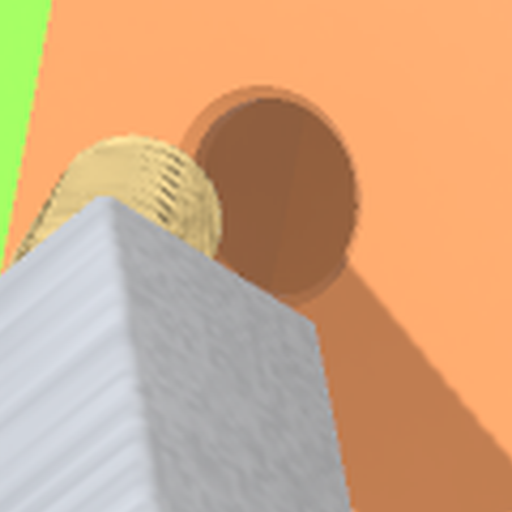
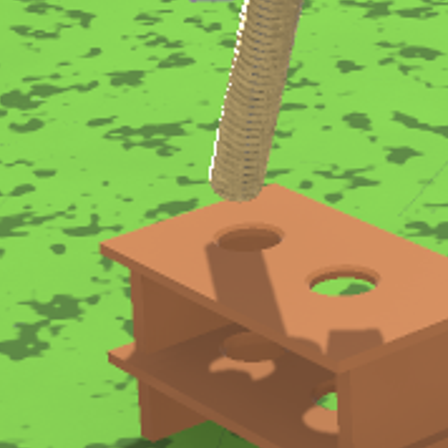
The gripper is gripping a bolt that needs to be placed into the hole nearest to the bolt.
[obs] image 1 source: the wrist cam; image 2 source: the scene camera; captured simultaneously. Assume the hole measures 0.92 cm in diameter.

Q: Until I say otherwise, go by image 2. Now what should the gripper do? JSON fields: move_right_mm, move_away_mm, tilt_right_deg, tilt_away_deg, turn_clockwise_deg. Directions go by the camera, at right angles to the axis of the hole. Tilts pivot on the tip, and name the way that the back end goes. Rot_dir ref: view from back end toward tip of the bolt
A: {"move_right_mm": 1.5, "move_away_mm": -0.9, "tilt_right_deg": -11, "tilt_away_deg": 25, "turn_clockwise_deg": 0}
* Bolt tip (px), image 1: x=138, y=216
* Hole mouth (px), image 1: x=264, y=198
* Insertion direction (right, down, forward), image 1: [0.58, -0.04, 0.81]
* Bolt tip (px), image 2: x=235, y=183
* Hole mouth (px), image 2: x=248, y=236
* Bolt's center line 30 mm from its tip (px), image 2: x=267, y=31
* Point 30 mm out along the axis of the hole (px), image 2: x=237, y=38
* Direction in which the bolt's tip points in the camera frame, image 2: [-0.14, 0.72, 0.68]
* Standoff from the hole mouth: 8.0 mm
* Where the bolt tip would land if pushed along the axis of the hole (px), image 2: x=238, y=235
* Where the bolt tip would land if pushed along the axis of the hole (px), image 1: x=233, y=202
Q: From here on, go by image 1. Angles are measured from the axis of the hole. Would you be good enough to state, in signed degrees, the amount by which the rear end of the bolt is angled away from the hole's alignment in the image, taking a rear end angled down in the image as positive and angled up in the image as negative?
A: +15.4°
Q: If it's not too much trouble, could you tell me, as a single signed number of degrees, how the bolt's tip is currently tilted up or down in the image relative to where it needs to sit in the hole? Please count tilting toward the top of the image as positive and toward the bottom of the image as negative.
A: +15.4°
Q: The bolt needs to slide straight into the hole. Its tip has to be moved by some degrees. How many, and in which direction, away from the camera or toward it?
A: 22.4 degrees, toward the camera.
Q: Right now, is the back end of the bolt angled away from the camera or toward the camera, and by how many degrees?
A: Toward the camera, 22.4 degrees
